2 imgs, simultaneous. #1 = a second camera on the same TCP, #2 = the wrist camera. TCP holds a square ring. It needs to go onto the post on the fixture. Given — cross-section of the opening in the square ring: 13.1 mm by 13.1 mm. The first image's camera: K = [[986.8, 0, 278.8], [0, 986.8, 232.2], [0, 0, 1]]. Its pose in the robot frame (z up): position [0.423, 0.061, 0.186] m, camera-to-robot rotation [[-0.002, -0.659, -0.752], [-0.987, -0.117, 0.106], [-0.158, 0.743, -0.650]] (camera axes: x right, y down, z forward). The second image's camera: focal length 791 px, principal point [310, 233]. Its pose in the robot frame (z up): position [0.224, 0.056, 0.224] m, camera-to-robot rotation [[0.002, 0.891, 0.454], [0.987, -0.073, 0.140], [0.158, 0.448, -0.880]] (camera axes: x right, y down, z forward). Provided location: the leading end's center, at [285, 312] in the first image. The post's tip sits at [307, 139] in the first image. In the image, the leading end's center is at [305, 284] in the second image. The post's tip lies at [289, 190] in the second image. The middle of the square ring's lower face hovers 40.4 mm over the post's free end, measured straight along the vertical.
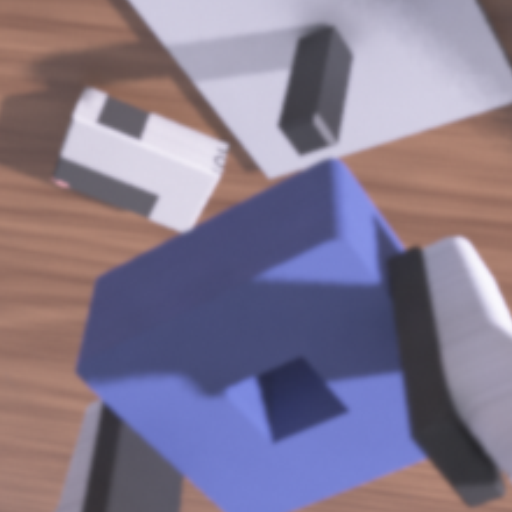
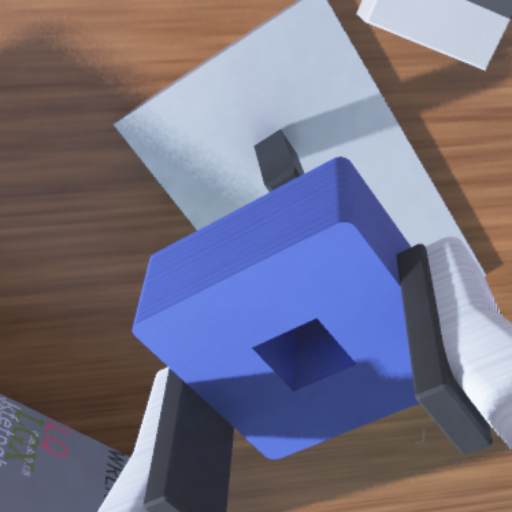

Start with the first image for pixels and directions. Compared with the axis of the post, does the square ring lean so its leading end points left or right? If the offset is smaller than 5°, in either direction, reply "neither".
Left
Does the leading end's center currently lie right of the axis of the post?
Yes
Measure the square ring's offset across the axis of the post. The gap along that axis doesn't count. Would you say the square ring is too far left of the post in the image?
No
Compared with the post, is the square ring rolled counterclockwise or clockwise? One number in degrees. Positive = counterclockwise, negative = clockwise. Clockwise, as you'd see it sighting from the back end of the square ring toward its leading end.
+2
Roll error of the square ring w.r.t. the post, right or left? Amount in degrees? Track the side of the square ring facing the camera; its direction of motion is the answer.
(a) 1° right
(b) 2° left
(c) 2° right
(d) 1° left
b
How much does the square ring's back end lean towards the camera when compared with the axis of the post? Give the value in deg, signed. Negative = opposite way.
+12
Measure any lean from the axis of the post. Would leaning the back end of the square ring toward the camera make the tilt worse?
Yes
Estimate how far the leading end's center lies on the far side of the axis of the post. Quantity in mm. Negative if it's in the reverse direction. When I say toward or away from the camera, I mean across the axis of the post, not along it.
-1.8
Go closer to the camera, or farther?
Farther.
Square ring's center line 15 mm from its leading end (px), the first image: [286, 383]
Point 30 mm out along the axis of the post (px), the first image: [281, 265]
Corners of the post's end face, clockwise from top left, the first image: [283, 132], [313, 121], [330, 145], [300, 155]
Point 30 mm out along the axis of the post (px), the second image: [309, 250]
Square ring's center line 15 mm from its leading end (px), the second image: [304, 341]
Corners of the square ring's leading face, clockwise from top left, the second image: [145, 257], [344, 151], [457, 310], [274, 388]
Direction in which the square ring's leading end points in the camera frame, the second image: [0.00, -0.61, 0.79]
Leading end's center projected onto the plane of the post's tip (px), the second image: [279, 197]
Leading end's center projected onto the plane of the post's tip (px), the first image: [320, 134]
